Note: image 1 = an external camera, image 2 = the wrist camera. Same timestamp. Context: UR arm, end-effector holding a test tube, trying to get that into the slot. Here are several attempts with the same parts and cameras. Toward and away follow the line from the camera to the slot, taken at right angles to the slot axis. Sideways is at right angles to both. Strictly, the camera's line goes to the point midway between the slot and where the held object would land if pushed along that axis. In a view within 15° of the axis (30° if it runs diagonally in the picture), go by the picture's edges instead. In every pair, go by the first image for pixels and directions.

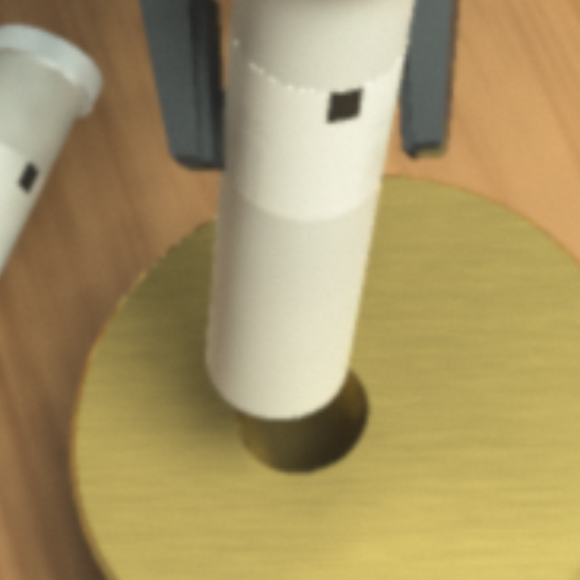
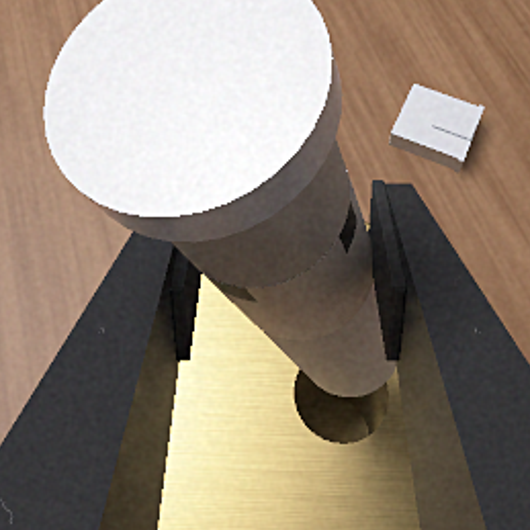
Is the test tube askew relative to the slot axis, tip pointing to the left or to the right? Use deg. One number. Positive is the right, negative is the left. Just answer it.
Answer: -13
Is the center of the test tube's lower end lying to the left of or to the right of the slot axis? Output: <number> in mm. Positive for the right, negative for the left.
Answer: -1.3
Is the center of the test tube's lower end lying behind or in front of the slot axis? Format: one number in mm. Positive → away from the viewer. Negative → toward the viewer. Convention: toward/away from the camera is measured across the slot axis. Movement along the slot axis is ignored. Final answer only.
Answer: -3.1
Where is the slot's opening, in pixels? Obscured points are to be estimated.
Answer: (302, 412)
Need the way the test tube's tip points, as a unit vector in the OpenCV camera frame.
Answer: [-0.18, 0.58, 0.80]

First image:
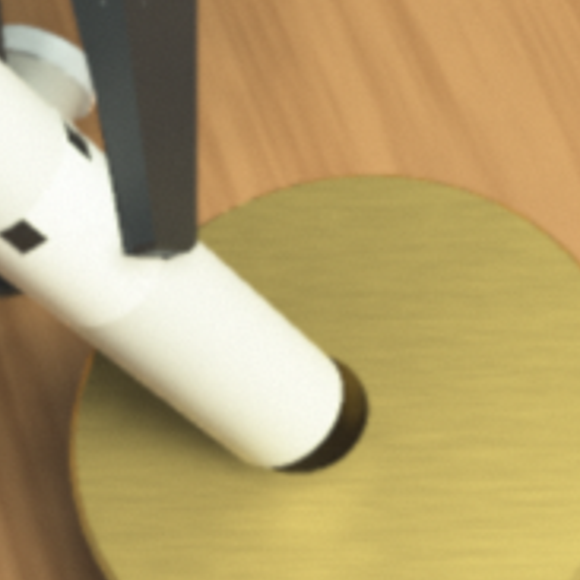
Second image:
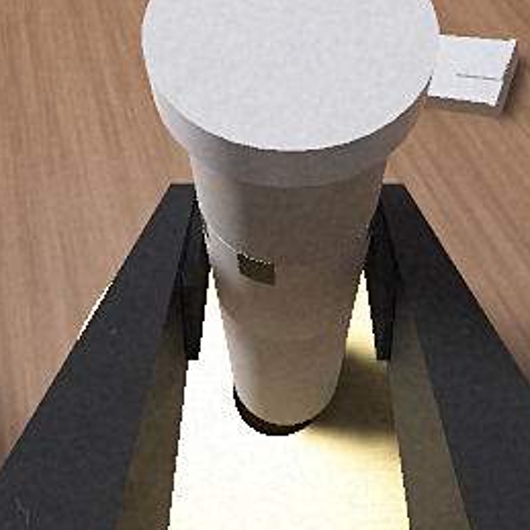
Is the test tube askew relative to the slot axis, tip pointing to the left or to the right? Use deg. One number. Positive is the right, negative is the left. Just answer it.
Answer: +19
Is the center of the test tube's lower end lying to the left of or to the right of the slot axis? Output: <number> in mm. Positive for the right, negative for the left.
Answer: -2.5
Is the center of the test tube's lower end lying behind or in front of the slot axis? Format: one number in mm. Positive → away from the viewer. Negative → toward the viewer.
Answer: 0.0
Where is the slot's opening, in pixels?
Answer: (302, 412)
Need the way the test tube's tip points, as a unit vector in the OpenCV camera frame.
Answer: [0.38, 0.48, 0.79]
